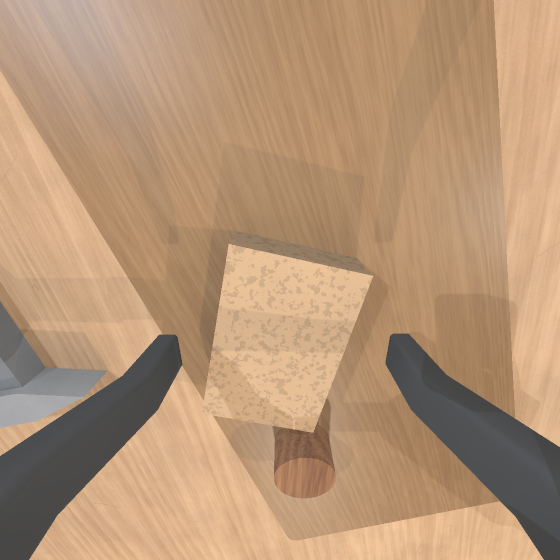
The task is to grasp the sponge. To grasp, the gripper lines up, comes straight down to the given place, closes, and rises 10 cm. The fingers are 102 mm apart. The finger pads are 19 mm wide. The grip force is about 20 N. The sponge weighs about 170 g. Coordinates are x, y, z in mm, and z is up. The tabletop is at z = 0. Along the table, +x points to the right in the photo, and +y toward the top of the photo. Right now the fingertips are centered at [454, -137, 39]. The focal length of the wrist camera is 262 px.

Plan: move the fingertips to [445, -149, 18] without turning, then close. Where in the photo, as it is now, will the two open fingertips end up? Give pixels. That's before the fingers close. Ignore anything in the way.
[180, 346] and [355, 346]

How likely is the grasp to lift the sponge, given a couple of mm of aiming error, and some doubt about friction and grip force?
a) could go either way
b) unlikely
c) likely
c
